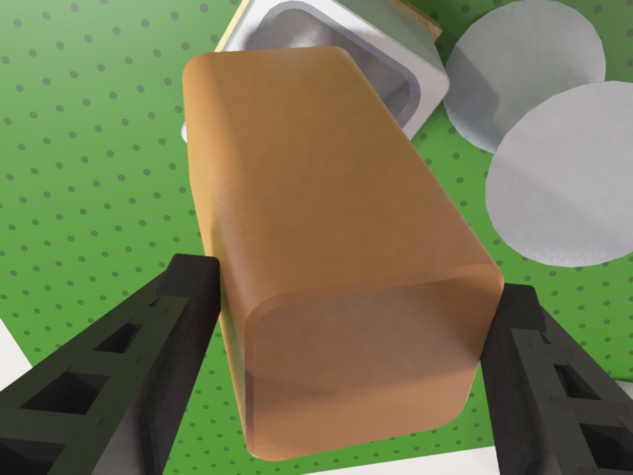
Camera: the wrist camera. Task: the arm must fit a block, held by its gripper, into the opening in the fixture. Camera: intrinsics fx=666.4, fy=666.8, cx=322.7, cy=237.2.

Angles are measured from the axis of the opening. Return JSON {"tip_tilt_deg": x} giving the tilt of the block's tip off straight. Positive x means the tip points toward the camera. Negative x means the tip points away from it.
{"tip_tilt_deg": 5}
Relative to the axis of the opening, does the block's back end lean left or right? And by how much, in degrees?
18° right
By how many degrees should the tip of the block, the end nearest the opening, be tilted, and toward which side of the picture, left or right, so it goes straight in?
18° to the right
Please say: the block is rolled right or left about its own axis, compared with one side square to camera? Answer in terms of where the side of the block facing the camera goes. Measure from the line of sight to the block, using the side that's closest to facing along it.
Right
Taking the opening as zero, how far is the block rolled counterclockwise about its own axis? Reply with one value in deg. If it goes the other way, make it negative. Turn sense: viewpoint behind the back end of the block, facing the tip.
30
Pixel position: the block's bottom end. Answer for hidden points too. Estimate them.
(268, 124)
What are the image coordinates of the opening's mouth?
(312, 111)
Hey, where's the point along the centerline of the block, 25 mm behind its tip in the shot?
(299, 199)
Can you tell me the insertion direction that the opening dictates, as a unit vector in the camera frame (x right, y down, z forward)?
[0.02, -0.54, 0.84]
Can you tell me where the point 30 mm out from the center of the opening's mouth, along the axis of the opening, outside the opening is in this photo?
(306, 176)
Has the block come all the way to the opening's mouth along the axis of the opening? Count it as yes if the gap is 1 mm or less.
No
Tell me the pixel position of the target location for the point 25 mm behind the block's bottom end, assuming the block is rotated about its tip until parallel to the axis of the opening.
(255, 185)
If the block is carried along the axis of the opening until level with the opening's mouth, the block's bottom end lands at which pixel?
(273, 102)
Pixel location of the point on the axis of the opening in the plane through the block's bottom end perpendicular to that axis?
(310, 133)
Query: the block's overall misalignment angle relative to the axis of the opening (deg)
18
